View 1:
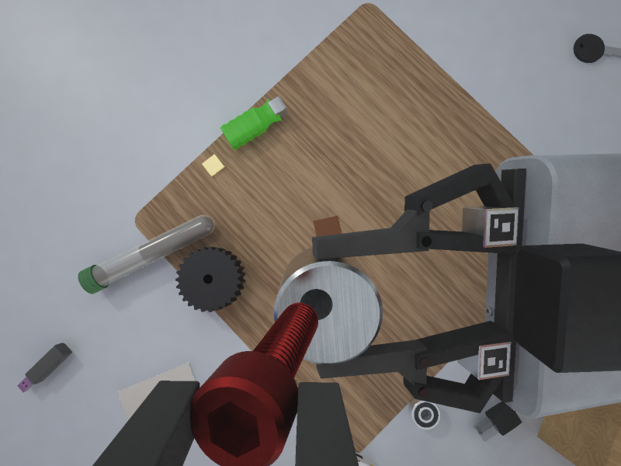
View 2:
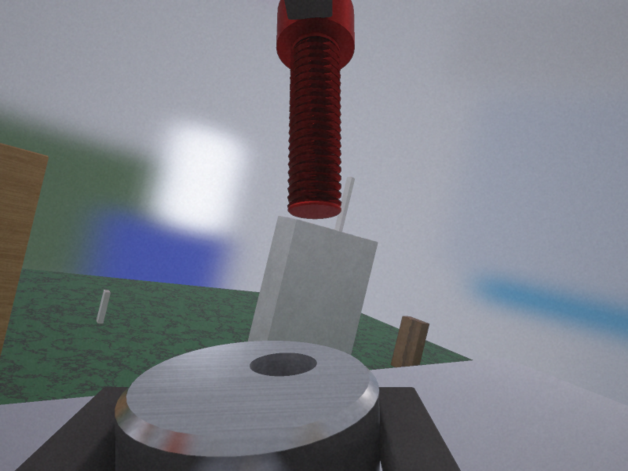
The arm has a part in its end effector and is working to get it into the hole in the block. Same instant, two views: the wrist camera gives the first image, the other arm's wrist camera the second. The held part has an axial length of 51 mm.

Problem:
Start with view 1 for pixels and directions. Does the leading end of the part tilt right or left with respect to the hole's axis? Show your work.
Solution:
Leading end at [300, 319]
50 mm back along its center line: [235, 426]
If it were straight, that would be at [293, 433]
The difference has a component of 59.0 px left
At about 5.68 px/mm, that's 59.0 / 5.68 = 10.4 mm
Its rear end leans asin(10.4 / 50) = 12° that way, so its leading end points right
Answer: Right

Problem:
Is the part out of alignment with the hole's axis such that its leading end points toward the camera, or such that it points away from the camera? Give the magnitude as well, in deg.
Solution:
Away, 1°

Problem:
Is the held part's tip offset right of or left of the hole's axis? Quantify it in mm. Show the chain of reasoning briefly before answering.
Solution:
Leading end at [300, 319], hole at [316, 304]
Gap along the axis ≈ 30.2 mm
Pushed straight in, it lands at [302, 289]
Its miss has a component of 13.7 px left
Scale that way ≈ 2.47 px/mm
Offset = 13.7 / 2.47 = 5.5 mm
Answer: Left, 5.5 mm

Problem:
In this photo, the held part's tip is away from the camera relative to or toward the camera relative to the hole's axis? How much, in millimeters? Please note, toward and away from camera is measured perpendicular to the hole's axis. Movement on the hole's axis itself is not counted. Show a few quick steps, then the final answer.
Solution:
View 1: leading end at [300, 319], hole at [316, 304]
View 2: leading end at [314, 212], hole at [283, 363]
Let g be the gap along the axis, d the offset away from view 1's camera, and s the offset to the right in view 1
s ≈ -5.5 mm
In view 1 it looks 4.4 mm out along the axis: 0.35 g + 0.94 d + 0.05 s = 4.4
In view 2 it looks 30.1 mm out along the axis: 0.94 g + 0.04 d - 0.32 s = 30.1
Solving: g = 30.4 mm, d = -6.4 mm
Answer: Toward, 6.4 mm
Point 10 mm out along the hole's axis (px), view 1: [316, 314]
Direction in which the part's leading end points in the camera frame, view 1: [0.21, -0.15, 0.97]
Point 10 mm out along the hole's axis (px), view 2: [282, 312]
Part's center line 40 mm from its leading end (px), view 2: [315, 50]
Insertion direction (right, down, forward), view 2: [0.01, 1.00, 0.00]
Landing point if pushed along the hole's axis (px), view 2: [316, 354]

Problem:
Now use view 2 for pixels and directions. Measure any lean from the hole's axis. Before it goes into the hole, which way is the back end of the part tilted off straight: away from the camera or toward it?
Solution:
The back end is tilted 12° away from the camera.
